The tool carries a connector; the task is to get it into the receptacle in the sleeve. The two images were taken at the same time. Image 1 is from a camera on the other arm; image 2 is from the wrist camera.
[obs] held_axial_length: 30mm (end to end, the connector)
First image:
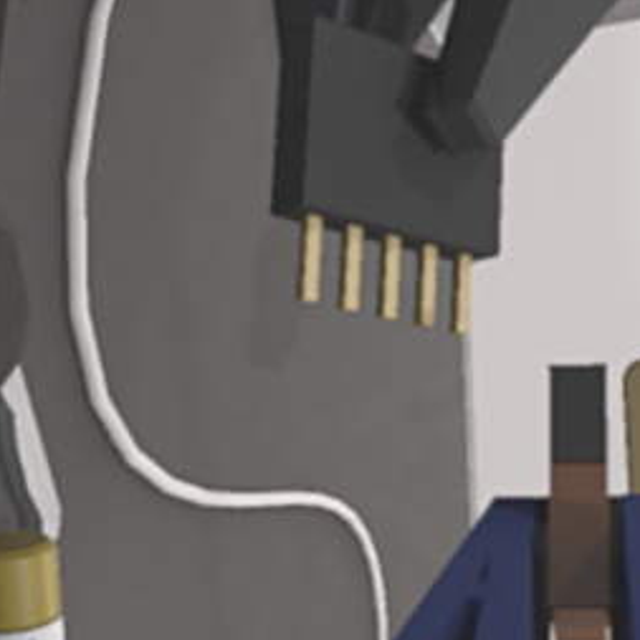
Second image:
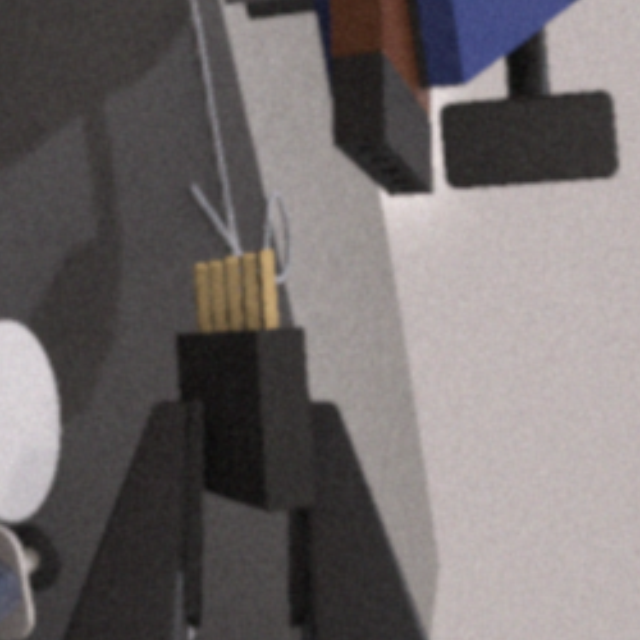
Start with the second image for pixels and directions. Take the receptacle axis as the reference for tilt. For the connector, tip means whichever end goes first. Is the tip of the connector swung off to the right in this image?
No.
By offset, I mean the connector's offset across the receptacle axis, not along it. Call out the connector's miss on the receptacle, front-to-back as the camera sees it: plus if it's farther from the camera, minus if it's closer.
+8 mm
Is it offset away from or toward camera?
Away
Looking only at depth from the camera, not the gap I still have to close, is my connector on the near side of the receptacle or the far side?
It's on the far side.
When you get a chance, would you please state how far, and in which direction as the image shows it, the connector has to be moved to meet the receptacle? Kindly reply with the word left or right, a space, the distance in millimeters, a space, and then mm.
right 19 mm
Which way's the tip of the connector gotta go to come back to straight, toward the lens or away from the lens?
Away
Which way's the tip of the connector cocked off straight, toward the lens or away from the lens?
Toward
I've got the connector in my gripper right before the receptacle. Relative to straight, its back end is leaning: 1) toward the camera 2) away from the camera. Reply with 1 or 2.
2
